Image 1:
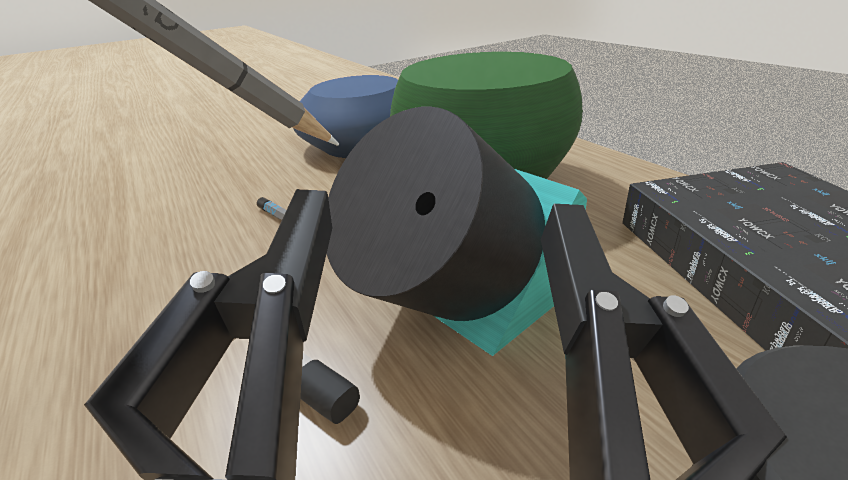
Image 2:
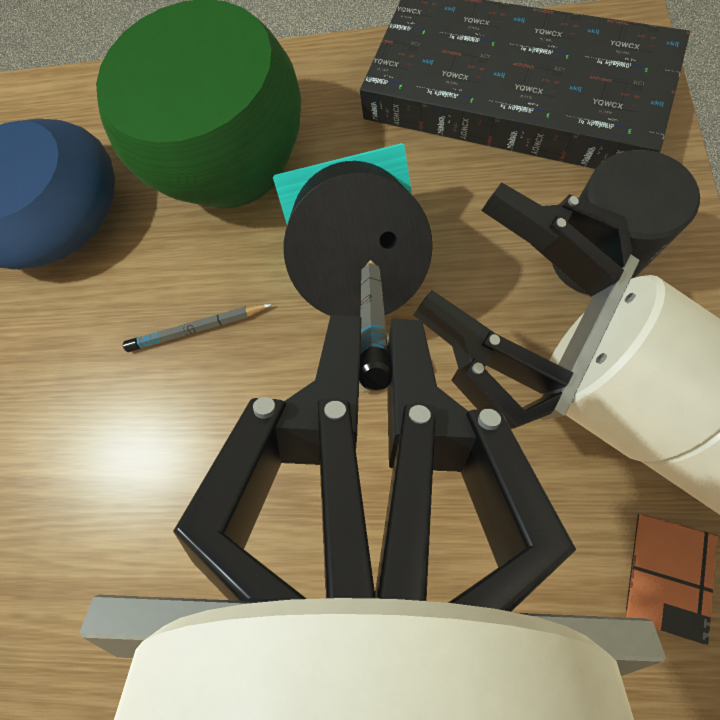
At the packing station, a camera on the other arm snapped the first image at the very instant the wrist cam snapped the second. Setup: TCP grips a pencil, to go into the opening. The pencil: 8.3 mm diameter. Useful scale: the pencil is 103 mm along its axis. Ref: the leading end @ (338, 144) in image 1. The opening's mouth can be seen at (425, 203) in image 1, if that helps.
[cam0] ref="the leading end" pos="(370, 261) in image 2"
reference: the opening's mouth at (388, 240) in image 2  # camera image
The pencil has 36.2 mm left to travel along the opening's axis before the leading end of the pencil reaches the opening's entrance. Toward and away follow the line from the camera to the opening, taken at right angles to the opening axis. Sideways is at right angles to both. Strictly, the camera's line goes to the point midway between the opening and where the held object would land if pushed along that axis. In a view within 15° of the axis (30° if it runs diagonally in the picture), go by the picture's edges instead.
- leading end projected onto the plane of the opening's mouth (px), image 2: (364, 240)

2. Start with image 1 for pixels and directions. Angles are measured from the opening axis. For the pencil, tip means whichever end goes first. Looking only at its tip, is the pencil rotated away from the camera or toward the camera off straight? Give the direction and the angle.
Toward the camera, 4°

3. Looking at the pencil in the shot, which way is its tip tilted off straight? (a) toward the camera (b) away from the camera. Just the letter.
a
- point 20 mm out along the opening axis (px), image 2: (393, 251)
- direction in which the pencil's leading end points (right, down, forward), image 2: [0.01, -0.47, 0.88]

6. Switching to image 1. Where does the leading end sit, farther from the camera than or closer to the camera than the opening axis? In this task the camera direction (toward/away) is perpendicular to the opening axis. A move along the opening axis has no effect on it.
farther

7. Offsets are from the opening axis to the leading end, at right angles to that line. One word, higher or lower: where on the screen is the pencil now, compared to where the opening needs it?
higher

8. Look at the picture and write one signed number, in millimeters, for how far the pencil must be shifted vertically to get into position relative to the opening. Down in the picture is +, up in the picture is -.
+1.6 mm

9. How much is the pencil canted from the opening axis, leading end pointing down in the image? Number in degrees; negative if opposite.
2
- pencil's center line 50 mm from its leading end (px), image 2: (372, 301)
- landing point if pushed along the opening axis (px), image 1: (407, 187)
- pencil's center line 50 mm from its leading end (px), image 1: (183, 40)
